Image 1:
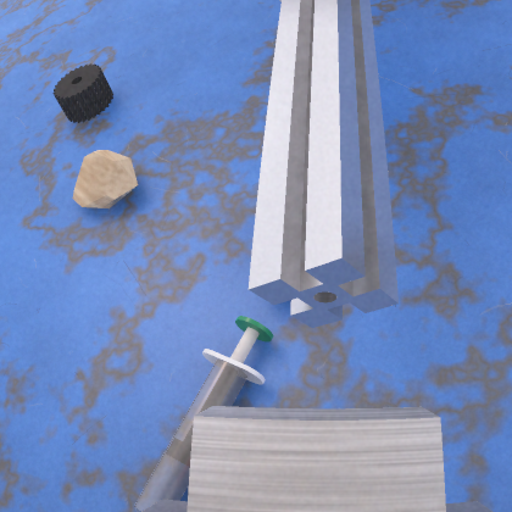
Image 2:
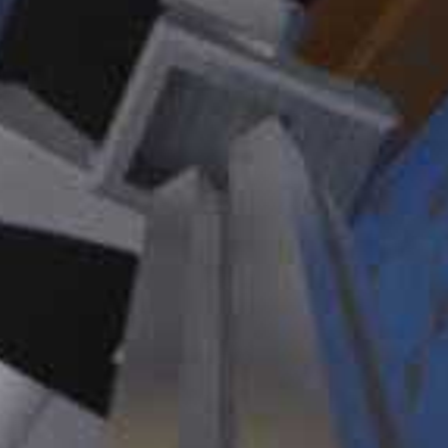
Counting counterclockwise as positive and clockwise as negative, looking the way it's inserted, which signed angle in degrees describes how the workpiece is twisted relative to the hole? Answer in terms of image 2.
-34°

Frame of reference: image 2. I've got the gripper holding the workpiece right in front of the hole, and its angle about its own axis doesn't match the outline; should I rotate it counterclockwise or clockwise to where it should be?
Rotate it 34° counterclockwise.

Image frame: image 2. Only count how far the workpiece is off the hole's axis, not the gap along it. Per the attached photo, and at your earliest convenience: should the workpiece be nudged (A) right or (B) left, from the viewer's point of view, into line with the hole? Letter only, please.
B

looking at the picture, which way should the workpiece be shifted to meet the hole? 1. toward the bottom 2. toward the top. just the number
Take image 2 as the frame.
2

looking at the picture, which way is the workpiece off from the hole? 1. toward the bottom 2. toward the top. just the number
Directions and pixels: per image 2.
1

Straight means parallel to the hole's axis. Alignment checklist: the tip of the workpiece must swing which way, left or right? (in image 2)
right
